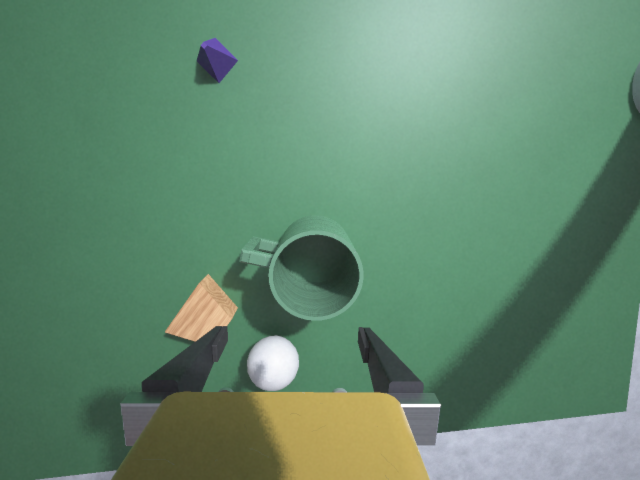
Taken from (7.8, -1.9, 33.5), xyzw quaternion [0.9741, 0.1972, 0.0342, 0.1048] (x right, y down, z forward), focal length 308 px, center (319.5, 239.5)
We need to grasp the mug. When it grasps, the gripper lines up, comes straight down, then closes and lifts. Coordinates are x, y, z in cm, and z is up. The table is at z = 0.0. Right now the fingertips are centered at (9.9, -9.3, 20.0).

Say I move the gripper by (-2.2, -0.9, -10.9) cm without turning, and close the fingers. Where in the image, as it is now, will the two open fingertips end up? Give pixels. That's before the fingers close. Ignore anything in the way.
(234, 264) and (309, 265)

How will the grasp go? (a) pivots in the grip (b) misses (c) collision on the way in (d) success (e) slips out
b
